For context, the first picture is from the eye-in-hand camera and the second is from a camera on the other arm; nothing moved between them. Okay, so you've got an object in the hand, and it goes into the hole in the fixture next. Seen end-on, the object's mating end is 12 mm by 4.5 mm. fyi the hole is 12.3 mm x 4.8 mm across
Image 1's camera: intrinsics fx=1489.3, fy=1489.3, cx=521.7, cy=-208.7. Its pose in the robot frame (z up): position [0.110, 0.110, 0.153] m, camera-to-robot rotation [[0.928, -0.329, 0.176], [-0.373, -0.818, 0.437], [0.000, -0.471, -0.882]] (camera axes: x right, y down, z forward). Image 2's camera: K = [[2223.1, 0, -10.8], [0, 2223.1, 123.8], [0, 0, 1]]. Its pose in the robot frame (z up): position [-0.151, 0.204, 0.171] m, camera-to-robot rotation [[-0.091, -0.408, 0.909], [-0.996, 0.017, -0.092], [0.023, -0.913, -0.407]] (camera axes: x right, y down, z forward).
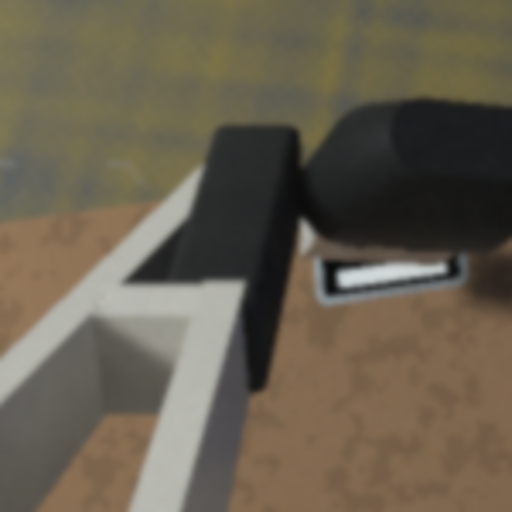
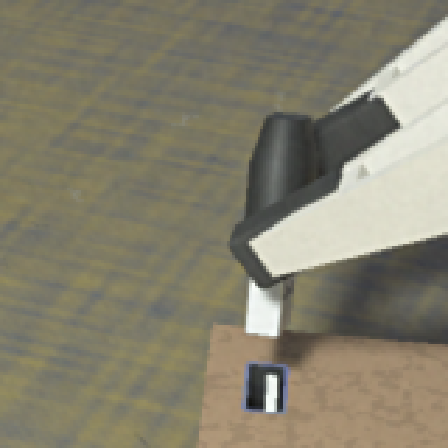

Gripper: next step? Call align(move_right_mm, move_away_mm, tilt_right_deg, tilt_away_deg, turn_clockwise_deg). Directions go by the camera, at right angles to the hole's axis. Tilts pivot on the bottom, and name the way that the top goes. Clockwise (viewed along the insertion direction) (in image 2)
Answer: align(0.3, 0.8, -1, -19, -8)
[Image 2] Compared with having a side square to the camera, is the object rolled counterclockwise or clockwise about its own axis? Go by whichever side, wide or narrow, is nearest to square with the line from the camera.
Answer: Clockwise
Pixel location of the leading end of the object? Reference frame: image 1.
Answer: [371, 235]
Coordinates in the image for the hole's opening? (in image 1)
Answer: [390, 260]
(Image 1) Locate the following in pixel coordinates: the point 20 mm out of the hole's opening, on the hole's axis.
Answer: [370, 210]
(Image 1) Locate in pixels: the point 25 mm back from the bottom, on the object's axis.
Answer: [456, 155]
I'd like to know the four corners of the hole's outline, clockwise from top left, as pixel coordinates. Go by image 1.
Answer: [319, 242], [454, 223], [461, 277], [324, 298]
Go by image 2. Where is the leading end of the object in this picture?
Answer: [268, 329]
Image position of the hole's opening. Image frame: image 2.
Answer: [265, 387]
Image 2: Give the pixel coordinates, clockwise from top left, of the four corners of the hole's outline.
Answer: [249, 363], [284, 367], [281, 412], [245, 409]
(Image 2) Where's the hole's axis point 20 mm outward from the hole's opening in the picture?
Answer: [276, 258]
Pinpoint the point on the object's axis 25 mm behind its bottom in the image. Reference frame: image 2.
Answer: [286, 146]
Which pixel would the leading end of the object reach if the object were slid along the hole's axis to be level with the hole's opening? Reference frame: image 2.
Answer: [262, 390]
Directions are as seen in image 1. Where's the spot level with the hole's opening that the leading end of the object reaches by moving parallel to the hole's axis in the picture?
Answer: [381, 257]
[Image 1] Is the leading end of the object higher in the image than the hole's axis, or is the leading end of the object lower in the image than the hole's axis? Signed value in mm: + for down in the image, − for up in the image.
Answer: 0
